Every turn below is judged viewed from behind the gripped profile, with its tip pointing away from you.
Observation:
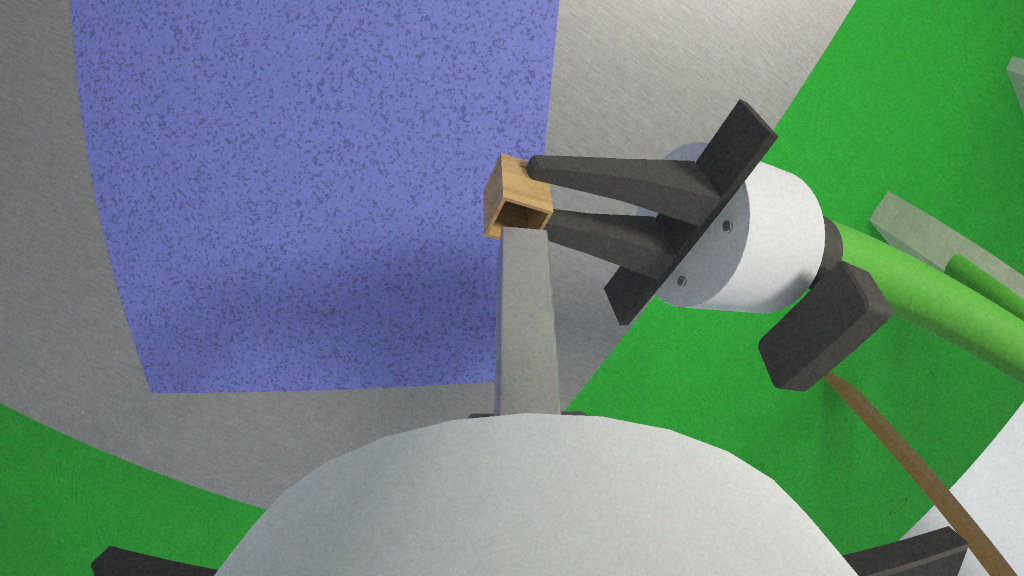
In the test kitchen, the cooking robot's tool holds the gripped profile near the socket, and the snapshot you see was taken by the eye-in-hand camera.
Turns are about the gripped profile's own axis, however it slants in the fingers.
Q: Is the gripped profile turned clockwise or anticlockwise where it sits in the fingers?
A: Clockwise
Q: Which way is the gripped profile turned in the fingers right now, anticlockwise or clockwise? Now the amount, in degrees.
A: 8° clockwise
